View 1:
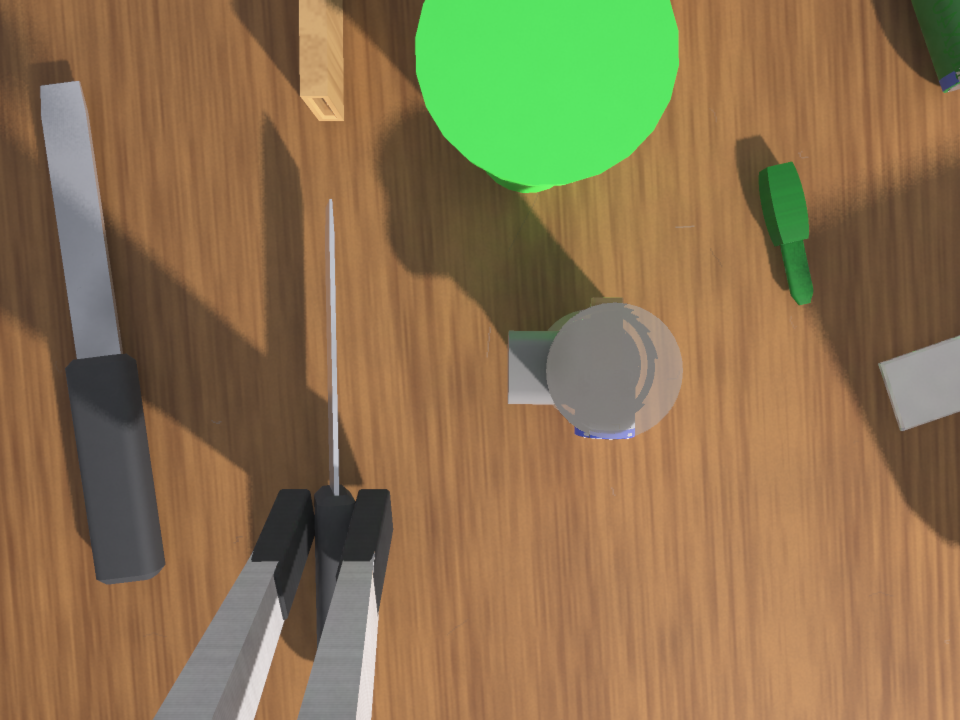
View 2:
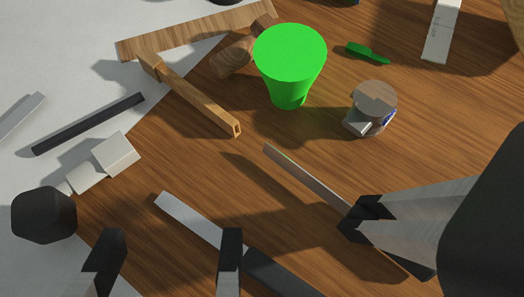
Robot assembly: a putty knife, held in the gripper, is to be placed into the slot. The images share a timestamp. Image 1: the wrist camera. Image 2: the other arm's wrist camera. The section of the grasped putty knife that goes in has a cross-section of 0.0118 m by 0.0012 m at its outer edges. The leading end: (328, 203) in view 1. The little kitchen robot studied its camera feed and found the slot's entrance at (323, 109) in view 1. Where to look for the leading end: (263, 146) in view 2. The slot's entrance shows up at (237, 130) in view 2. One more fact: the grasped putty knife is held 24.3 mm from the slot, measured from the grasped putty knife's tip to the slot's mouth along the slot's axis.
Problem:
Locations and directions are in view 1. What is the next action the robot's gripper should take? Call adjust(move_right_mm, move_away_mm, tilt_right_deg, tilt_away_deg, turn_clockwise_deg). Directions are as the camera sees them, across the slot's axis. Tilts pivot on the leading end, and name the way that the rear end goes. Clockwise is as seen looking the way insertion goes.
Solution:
adjust(-1.1, 2.6, 0, 0, -20)
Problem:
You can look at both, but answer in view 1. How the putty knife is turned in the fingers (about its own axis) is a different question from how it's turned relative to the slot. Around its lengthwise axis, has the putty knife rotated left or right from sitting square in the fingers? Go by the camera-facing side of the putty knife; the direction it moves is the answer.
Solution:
right
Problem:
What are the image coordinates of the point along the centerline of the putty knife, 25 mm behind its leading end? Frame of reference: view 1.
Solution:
(330, 303)
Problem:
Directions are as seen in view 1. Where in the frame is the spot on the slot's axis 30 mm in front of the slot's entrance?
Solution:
(324, 228)
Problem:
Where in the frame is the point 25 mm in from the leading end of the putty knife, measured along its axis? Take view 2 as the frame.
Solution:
(291, 167)
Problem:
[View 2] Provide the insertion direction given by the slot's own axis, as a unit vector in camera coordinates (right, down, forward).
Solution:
[-0.75, -0.58, 0.31]
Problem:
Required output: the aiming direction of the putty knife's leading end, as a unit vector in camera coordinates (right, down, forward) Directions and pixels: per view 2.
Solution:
[-0.76, -0.58, 0.31]
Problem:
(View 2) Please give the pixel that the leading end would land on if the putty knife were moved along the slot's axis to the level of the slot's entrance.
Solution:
(238, 126)
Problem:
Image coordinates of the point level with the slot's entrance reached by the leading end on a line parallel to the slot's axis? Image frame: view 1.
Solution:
(327, 105)
